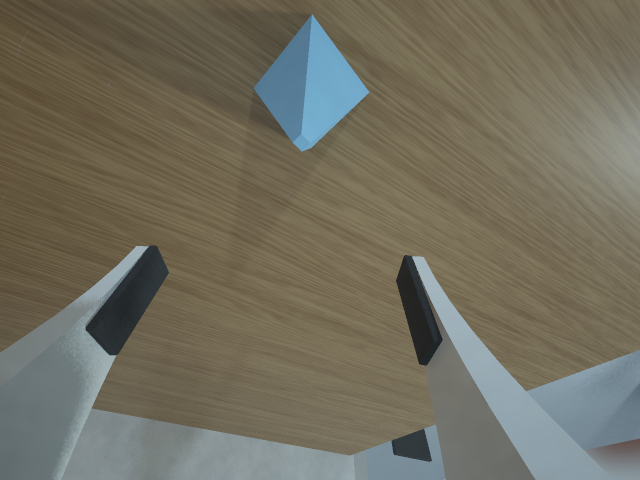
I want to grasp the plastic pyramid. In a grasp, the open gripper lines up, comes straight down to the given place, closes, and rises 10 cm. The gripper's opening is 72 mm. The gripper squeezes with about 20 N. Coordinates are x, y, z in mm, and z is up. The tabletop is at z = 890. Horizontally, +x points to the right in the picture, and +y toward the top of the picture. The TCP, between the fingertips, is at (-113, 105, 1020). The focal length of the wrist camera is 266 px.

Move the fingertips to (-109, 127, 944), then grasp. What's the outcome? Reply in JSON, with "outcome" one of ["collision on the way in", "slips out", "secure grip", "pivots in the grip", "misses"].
{"outcome": "secure grip"}

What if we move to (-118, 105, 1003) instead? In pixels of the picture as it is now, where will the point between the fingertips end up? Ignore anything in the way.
(274, 230)

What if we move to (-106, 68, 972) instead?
(312, 249)

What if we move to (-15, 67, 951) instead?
(466, 228)

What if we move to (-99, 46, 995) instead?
(325, 312)

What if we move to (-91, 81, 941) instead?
(339, 198)

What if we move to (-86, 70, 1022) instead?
(360, 333)

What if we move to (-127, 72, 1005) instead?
(261, 292)
